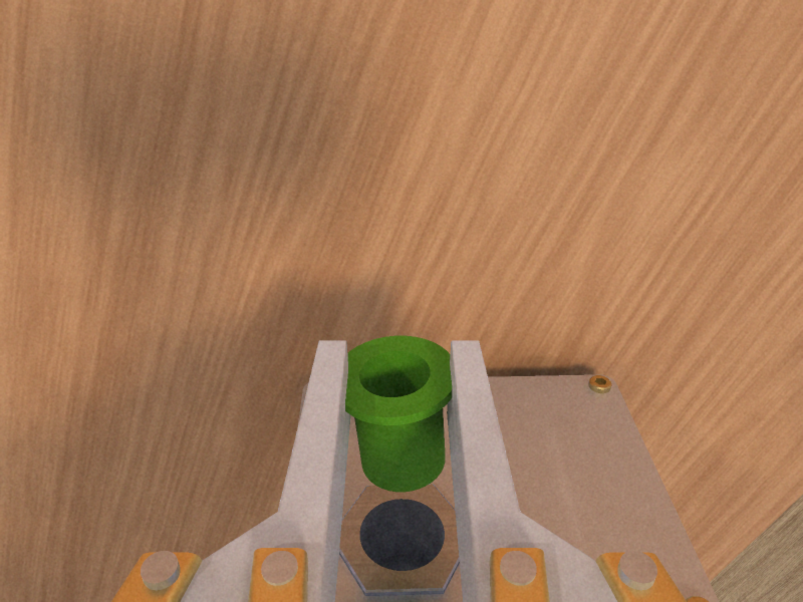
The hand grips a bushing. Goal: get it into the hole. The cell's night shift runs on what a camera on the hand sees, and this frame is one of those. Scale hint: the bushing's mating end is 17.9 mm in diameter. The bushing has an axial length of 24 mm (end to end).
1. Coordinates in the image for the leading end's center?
(403, 458)

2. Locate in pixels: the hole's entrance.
(402, 532)

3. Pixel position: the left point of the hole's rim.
(359, 532)

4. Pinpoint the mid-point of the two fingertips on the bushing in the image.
(398, 378)

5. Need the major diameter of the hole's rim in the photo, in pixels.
85

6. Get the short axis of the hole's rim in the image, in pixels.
71

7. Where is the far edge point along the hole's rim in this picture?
(402, 498)

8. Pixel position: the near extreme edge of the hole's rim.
(402, 570)

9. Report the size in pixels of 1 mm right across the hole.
4.3

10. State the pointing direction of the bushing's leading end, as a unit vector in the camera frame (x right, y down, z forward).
[0.07, 0.83, 0.55]

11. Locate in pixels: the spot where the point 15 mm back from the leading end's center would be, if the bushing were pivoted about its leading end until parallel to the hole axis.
(403, 406)

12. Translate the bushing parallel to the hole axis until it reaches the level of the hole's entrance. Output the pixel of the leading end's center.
(403, 531)

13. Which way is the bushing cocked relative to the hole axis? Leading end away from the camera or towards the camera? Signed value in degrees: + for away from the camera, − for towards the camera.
0

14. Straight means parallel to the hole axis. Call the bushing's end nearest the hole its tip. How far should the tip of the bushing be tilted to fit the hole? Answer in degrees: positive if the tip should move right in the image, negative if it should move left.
-4°

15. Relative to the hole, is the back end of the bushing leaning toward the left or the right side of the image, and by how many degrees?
Toward the left side, 4 degrees

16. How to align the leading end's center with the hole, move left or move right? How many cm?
0.02 cm left

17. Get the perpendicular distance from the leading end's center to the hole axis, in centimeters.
0.04
